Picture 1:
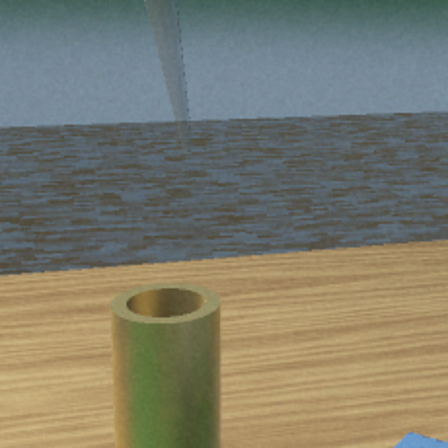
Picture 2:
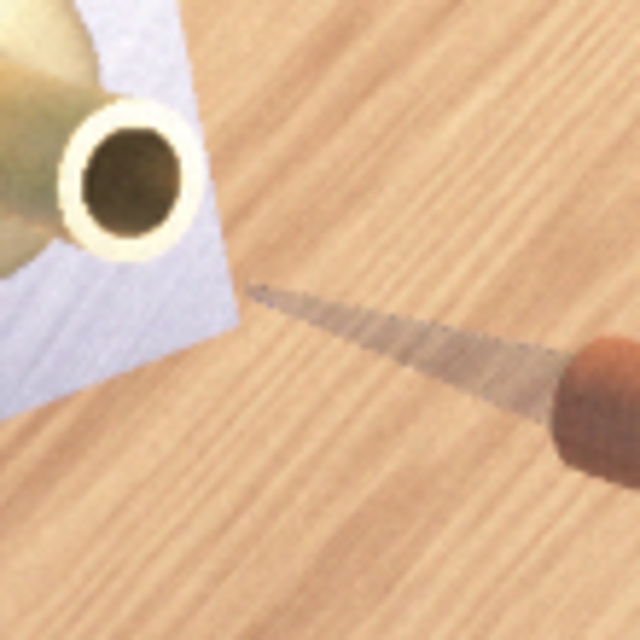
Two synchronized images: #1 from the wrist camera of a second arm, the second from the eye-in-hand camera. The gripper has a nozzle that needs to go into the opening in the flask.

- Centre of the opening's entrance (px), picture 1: (166, 302)
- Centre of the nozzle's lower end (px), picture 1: (188, 150)
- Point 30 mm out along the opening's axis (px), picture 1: (162, 114)
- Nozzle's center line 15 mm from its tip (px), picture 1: (170, 55)
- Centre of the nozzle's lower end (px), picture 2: (248, 289)
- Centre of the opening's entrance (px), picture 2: (132, 182)
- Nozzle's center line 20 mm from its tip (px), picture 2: (406, 341)
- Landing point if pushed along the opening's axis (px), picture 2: (129, 244)
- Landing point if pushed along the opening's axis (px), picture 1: (189, 289)
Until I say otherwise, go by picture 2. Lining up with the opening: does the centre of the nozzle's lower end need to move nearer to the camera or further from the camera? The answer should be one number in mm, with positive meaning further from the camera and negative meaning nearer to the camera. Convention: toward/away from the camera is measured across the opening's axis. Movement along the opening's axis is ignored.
-2.1
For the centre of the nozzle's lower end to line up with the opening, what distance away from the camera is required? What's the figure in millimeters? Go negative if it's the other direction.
-2.1
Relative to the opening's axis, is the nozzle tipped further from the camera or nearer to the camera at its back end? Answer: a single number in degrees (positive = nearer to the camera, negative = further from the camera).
-13.7
